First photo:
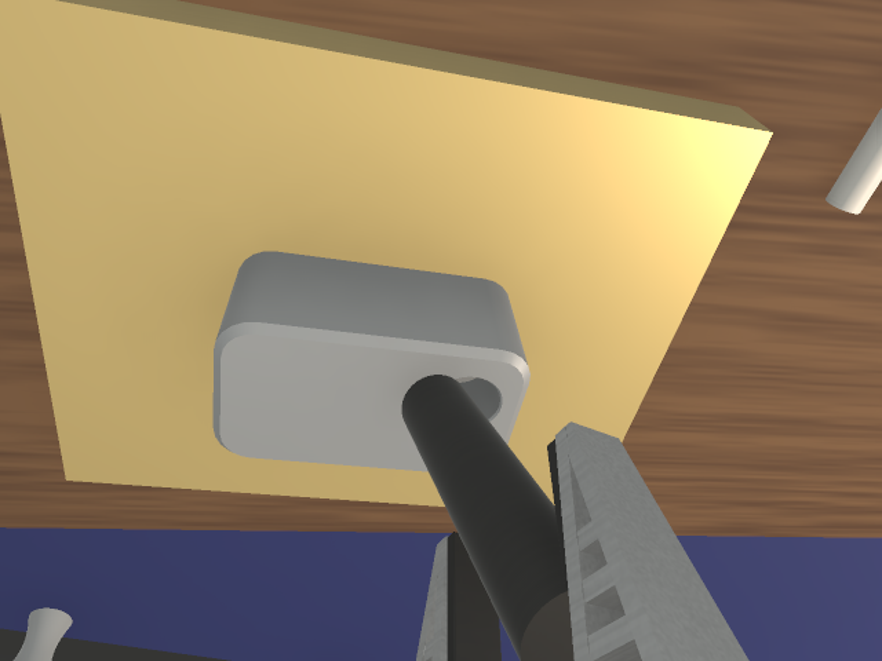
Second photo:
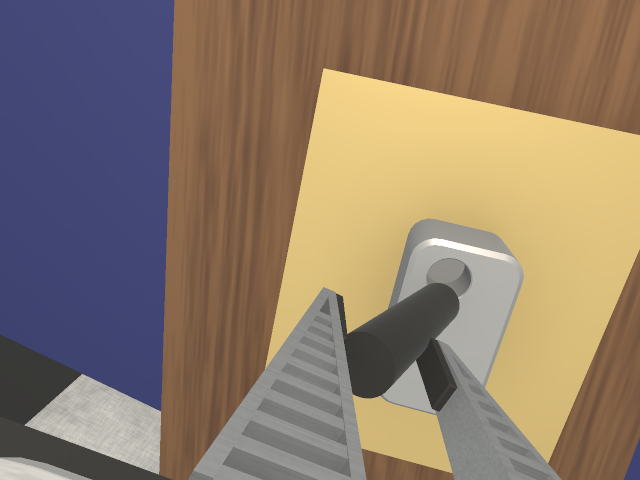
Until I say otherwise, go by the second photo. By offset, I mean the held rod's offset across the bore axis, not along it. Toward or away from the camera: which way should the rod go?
Toward the camera
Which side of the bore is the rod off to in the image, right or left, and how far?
Left, 6 mm
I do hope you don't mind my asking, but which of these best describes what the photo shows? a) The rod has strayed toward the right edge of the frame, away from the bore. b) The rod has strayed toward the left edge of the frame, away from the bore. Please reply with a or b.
b
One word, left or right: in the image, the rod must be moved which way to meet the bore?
right
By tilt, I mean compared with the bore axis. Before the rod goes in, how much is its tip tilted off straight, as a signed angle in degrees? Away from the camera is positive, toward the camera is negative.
+16°
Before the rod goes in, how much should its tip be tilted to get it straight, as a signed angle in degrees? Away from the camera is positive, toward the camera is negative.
-16°
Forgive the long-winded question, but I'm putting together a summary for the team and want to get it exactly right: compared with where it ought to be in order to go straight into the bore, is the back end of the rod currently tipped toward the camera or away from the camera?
Toward
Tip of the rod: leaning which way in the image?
Right
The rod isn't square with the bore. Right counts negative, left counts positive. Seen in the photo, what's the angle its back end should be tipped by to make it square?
-14°
